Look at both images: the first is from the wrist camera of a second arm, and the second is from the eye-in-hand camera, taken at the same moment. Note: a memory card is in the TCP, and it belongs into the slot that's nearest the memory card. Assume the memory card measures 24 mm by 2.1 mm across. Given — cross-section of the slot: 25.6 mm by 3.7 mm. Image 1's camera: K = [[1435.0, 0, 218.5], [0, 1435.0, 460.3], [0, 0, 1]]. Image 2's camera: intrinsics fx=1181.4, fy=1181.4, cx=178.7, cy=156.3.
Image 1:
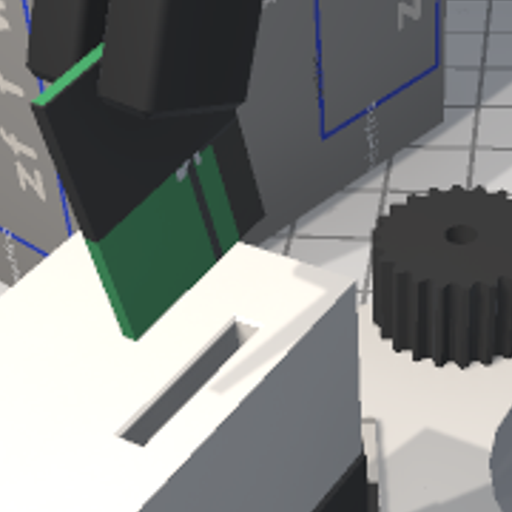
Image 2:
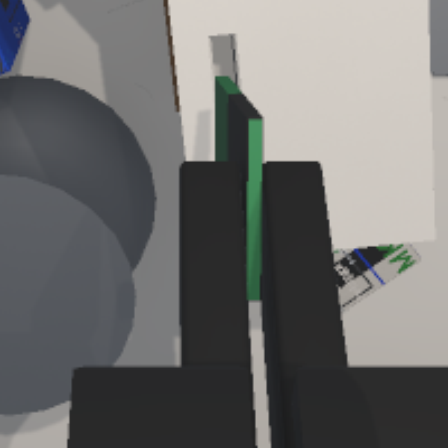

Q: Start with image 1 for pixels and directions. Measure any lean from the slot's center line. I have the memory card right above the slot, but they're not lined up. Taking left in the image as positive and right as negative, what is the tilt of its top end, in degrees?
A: 9°

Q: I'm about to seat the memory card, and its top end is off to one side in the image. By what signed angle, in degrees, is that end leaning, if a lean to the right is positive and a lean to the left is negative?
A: -9°

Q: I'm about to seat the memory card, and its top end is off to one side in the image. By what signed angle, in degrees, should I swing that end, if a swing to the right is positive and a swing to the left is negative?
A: 9°

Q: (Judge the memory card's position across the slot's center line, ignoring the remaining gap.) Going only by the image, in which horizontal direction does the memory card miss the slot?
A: Rightward

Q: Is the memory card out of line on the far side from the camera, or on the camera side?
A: On the camera side, 0.7 mm.

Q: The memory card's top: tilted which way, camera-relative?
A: Toward the camera.

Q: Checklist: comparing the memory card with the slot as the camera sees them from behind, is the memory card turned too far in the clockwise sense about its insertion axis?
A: Yes

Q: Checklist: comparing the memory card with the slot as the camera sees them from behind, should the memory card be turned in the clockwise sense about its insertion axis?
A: No

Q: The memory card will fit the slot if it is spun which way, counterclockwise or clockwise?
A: counterclockwise
